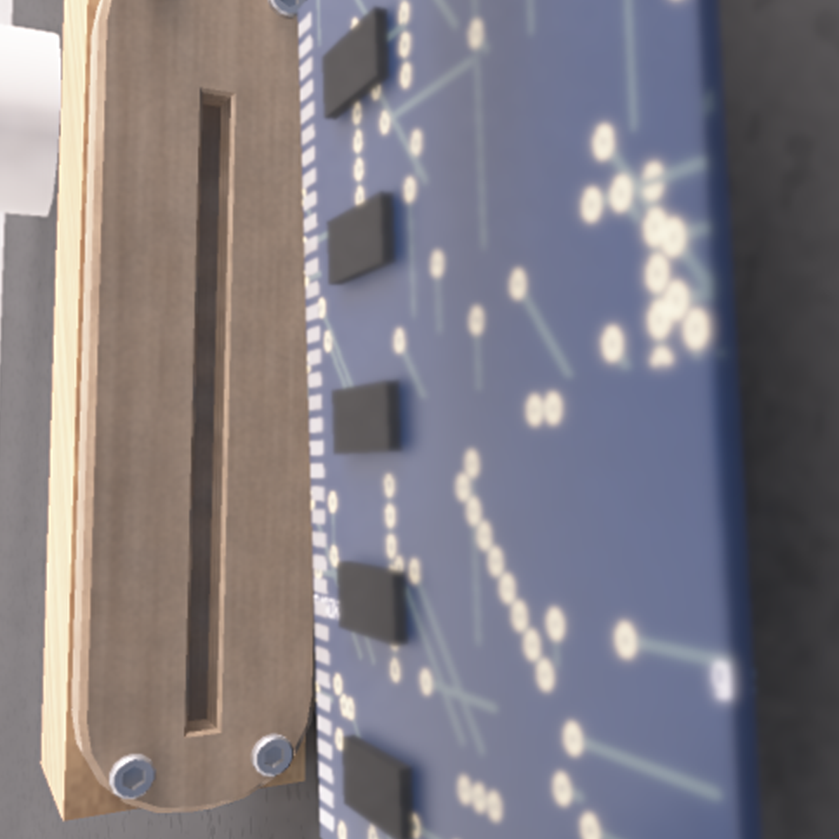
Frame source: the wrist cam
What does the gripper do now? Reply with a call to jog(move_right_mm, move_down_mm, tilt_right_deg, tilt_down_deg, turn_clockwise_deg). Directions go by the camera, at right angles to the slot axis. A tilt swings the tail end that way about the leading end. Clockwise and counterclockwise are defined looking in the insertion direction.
jog(-0.8, -1.1, -1, 2, 2)
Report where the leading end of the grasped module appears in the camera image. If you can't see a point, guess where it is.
(317, 414)
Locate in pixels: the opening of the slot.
(210, 407)
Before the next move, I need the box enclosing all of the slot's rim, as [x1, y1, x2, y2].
[188, 92, 231, 733]
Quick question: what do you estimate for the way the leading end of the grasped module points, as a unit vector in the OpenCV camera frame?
[-0.56, 0.08, 0.82]
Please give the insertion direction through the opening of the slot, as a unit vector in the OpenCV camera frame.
[-0.56, 0.05, 0.83]
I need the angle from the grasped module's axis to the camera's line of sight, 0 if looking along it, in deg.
16.9
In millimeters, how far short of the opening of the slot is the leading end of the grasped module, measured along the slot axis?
Hard to tell from nearly end-on: probably 36 to 52 mm. A look from the side would settle it.
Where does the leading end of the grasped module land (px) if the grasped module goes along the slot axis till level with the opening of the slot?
(217, 416)
